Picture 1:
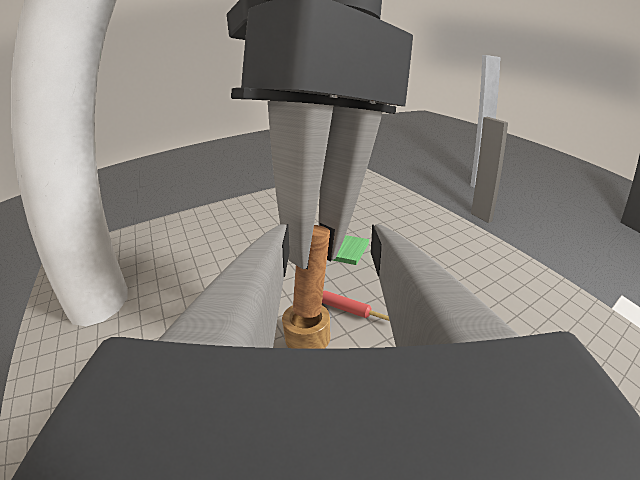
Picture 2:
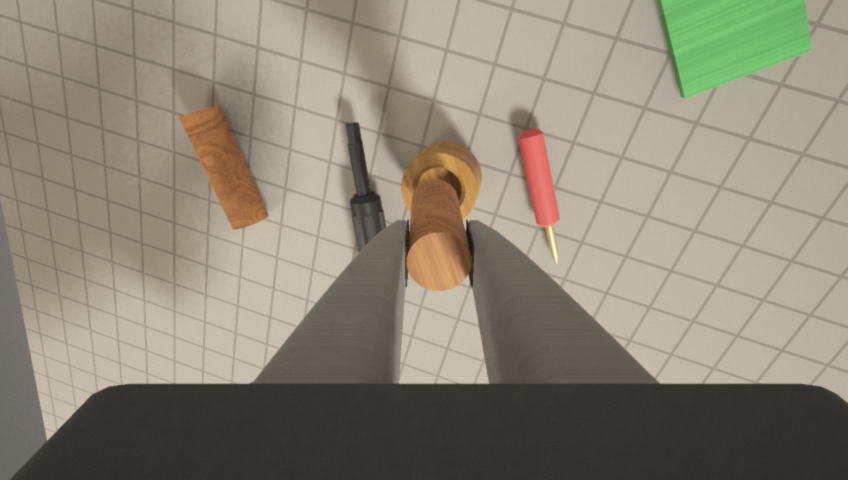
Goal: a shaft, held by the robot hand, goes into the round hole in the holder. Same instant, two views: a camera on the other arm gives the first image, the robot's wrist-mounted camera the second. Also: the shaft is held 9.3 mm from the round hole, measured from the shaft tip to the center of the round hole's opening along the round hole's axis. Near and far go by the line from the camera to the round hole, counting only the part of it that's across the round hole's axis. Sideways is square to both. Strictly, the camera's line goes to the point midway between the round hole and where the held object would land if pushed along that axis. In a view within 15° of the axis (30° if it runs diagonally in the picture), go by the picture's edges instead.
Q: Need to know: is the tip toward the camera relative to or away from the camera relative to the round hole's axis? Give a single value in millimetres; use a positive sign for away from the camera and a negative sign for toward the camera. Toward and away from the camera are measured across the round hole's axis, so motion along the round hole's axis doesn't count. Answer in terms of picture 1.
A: -1.9
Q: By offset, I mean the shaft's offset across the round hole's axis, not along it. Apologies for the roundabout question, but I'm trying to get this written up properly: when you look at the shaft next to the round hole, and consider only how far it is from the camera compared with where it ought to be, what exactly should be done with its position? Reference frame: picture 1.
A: Move it farther from the camera
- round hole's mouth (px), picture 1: (305, 316)
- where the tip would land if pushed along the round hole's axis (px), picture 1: (307, 318)
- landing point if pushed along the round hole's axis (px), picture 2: (438, 195)
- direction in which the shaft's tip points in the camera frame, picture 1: [-0.09, 0.92, 0.37]
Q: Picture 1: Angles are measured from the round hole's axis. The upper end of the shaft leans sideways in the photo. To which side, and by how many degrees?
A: Right, 8.6°
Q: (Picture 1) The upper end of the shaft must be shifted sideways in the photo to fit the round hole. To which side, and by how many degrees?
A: Left, 8.6°
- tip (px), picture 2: (434, 201)
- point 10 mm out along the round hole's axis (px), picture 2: (434, 197)
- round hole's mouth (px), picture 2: (438, 190)
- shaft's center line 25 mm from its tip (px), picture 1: (309, 281)
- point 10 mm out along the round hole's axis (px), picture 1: (304, 307)
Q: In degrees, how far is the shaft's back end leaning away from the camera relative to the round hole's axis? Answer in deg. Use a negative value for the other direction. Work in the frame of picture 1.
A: 8.1
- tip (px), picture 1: (306, 309)
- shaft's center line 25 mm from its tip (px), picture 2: (436, 220)
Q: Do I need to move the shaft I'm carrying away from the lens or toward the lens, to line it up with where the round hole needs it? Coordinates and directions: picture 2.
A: I need to move it toward the lens.
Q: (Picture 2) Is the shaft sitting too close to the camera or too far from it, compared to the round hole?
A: Too far
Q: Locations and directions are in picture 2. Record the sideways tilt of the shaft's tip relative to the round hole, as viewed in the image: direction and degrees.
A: Left, 9.8°
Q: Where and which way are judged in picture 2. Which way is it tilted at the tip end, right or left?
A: left
